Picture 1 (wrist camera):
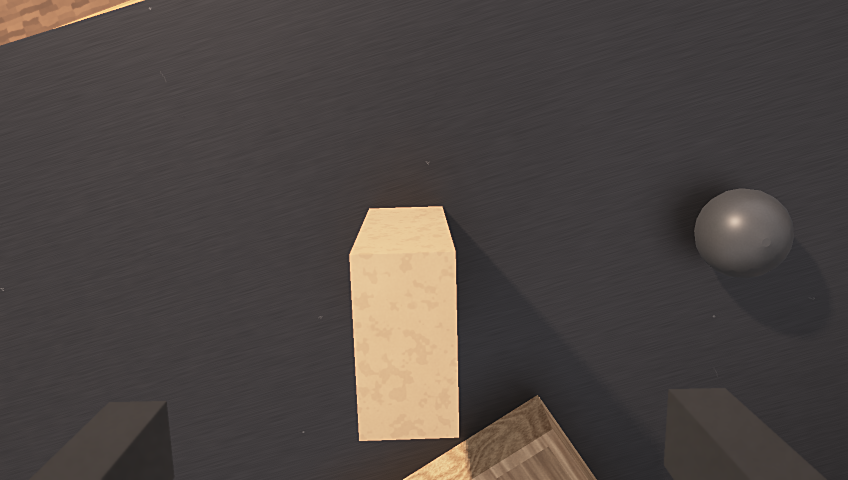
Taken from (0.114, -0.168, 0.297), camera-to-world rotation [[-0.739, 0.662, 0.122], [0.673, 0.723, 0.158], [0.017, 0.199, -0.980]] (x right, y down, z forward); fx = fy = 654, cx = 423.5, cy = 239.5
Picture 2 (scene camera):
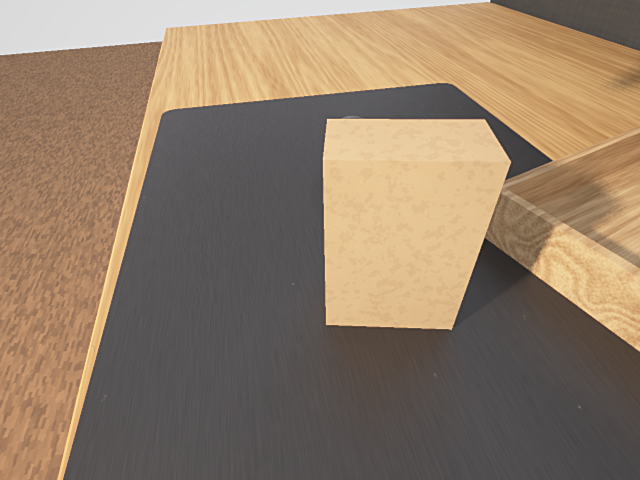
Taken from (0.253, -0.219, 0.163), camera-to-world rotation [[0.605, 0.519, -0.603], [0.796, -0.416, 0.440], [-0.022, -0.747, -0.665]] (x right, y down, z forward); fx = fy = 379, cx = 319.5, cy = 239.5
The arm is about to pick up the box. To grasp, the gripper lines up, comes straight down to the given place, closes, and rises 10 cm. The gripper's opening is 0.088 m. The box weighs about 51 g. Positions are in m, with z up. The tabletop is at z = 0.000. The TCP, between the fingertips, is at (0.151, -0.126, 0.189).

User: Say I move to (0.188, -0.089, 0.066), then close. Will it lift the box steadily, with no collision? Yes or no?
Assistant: Yes

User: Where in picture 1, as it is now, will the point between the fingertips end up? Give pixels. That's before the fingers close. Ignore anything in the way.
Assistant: (410, 397)
